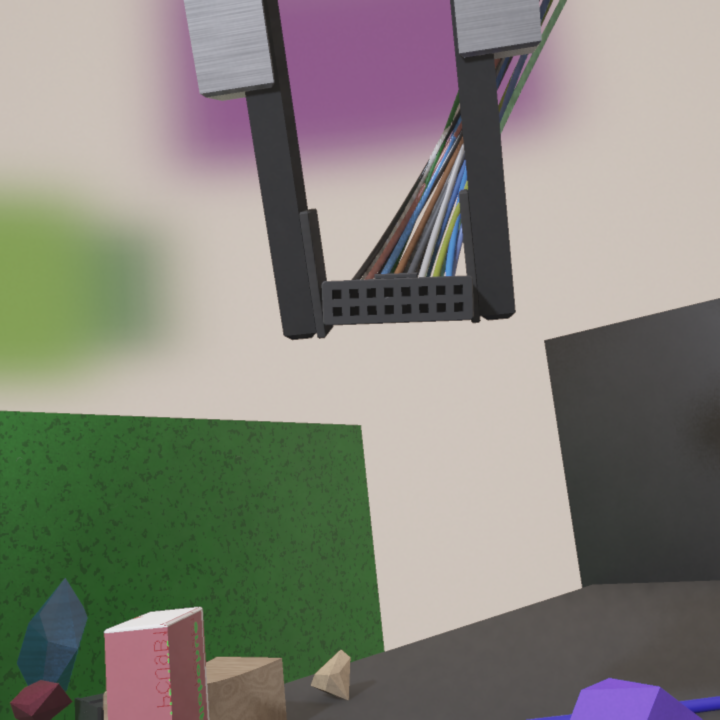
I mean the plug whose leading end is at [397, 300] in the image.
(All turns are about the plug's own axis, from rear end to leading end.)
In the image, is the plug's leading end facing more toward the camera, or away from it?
Toward

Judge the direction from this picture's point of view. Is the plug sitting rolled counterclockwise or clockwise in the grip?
Clockwise

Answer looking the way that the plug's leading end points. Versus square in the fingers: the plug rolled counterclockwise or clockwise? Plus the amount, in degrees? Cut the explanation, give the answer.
Counterclockwise, 4 degrees
